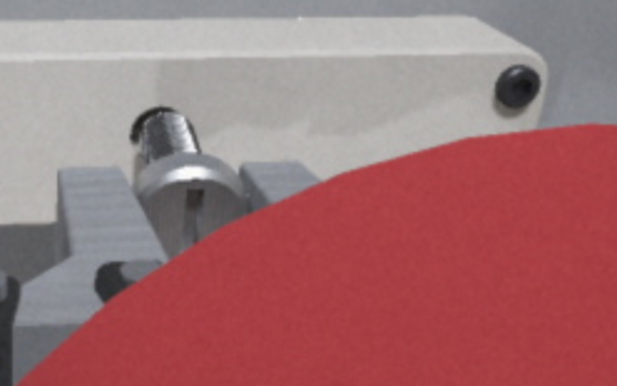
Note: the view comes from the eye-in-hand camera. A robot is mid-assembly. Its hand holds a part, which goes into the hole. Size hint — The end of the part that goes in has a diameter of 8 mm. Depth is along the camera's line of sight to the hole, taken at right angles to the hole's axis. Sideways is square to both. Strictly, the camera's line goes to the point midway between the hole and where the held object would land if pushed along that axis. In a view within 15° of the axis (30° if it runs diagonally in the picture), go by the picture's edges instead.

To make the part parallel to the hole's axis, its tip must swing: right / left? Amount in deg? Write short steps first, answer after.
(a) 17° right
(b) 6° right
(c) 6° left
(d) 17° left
Tip at (166, 137)
20 mm back along its center line: (184, 201)
If it were straight, that would be at (200, 195)
The difference has a component of 17.8 px left
At about 8.12 px/mm, that's 17.8 / 8.12 = 2.2 mm
Its tail end leans asin(2.2 / 20) = 6° that way, so its tip points right
So: c
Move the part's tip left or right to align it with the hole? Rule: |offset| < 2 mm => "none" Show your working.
Tip at (166, 137), hole at (158, 134)
Gap along the axis ≈ 3.0 mm
Pushed straight in, it lands at (162, 129)
Its miss has a component of 5.4 px right
Scale that way ≈ 7.05 px/mm
Offset = 5.4 / 7.05 = 0.8 mm
So: none
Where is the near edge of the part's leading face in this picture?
(154, 115)
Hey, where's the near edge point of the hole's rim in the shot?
(145, 110)
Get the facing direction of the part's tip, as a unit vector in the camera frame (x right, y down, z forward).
[-0.01, -0.49, 0.87]
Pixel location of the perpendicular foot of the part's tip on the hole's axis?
(163, 141)
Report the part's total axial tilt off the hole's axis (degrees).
6°
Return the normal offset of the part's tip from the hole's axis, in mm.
0.8 mm
